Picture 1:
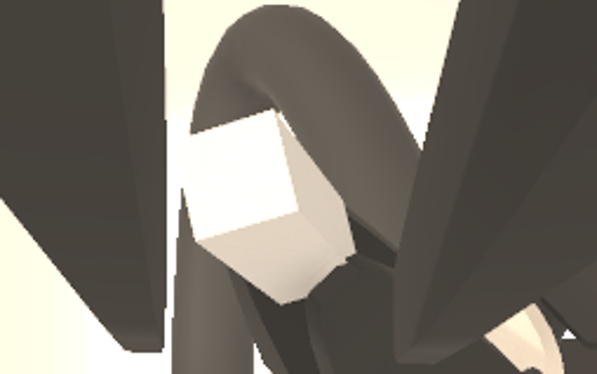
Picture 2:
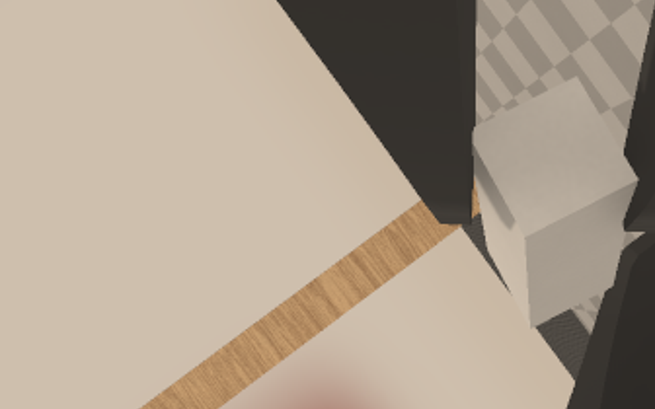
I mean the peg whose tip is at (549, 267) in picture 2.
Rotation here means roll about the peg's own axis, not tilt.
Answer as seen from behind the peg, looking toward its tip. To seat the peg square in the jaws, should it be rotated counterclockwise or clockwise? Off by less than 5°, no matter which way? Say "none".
clockwise

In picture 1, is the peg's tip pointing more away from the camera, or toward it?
toward
